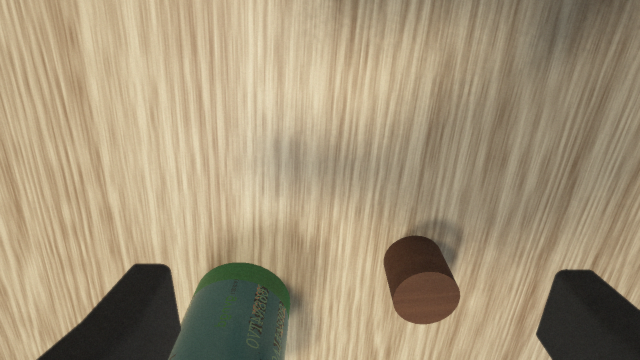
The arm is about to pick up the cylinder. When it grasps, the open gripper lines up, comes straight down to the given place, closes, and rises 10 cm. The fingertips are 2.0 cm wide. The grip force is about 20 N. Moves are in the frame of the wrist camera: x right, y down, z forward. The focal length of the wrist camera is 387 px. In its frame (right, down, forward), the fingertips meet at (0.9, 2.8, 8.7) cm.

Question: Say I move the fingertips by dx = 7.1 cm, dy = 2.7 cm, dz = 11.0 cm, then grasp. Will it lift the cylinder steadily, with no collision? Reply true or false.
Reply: false
